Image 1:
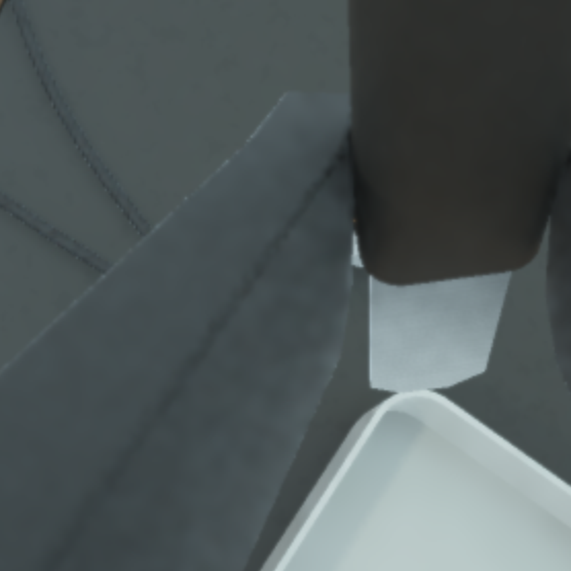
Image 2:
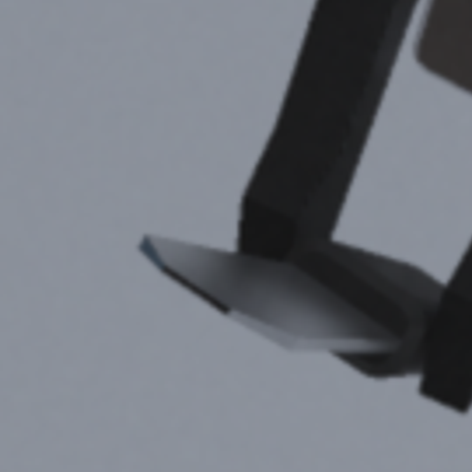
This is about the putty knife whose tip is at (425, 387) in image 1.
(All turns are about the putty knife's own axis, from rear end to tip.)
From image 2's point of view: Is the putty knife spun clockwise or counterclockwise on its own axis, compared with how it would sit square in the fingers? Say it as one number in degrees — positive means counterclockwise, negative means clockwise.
-11

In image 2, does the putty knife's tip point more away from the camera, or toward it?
Toward

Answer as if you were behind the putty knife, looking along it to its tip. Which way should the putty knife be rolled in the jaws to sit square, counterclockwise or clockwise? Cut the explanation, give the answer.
Clockwise

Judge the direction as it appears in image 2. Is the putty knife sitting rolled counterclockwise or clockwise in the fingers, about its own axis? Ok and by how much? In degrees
11° clockwise

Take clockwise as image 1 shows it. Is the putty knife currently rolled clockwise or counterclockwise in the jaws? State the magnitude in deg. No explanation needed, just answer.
11° counterclockwise
